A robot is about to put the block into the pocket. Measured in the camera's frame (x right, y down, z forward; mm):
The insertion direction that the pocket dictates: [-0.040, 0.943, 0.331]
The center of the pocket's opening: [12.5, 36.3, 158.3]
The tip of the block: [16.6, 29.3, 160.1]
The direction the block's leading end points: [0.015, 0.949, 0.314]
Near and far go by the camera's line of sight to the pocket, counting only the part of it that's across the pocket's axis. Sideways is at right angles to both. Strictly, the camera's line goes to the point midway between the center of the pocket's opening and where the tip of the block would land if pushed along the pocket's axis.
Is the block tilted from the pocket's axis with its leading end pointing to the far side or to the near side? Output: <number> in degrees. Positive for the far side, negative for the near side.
-0.6
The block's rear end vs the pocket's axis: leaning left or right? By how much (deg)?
3.2° left
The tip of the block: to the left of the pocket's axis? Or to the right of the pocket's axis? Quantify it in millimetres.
3.3 mm right
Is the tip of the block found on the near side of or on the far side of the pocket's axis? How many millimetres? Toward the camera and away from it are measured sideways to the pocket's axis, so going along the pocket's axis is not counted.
4.5 mm to the far side
